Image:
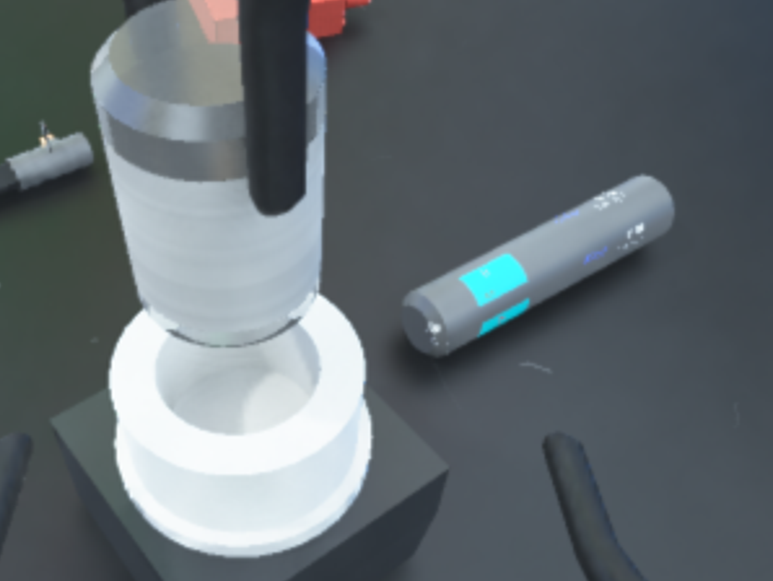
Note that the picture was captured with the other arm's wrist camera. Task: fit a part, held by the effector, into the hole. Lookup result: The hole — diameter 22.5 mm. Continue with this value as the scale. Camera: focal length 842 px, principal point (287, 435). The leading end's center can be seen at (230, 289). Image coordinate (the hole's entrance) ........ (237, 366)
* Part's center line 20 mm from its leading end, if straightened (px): (216, 150)
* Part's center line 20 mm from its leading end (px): (216, 150)
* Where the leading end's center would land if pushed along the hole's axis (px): (237, 366)
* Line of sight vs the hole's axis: 39°
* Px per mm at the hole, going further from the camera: 5.8
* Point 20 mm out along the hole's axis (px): (227, 257)
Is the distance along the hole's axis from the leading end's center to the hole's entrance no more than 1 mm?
No
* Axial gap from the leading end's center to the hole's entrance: 14.8 mm
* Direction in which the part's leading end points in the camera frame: [0.01, 0.56, 0.83]
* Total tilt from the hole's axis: 0°
